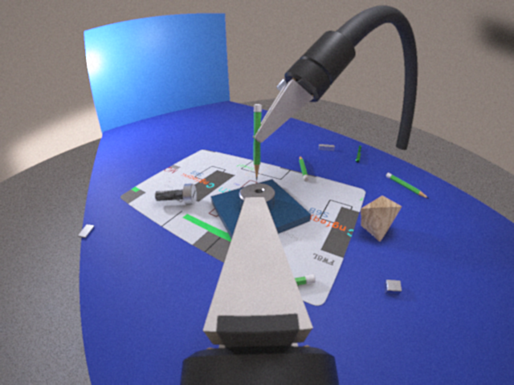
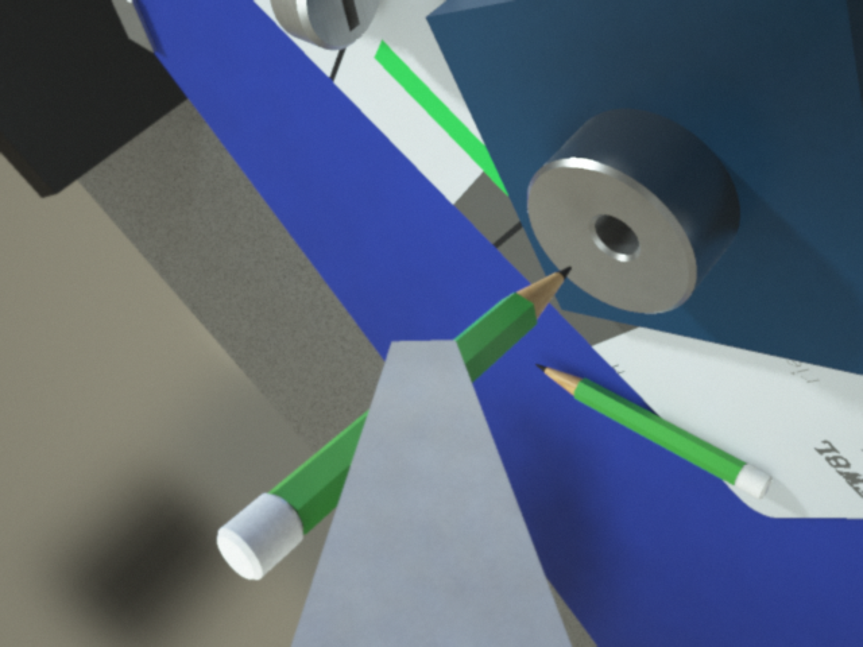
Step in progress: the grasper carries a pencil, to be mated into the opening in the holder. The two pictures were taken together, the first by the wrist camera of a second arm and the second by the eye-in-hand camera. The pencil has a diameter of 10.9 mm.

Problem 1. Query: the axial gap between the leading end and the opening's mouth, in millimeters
16.8 mm
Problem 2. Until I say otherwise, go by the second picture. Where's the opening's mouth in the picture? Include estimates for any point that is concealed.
(614,238)
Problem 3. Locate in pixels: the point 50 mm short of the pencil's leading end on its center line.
(460,363)
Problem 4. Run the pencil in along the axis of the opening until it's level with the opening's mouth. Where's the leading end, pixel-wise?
(605,228)
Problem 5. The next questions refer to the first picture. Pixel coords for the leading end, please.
(256,180)
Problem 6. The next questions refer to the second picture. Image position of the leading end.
(570,268)
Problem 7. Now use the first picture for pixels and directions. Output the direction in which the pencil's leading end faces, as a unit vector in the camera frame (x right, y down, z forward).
[-0.01, 0.97, 0.26]
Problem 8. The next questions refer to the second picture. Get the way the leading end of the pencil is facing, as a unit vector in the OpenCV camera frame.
[0.61, -0.47, 0.64]
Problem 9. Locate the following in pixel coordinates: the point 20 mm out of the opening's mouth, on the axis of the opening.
(572,285)
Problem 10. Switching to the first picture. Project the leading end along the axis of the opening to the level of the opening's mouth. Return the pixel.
(257,189)
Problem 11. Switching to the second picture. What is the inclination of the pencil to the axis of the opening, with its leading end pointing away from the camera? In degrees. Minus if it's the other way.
18.1
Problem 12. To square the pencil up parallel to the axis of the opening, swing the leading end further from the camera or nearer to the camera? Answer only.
Nearer
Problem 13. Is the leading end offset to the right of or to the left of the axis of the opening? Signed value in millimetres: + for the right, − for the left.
-3.5
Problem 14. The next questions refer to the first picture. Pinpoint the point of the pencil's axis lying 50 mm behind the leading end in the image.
(257,148)
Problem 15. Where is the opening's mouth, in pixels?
(258,190)
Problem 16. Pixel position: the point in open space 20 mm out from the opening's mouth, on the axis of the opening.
(258,179)
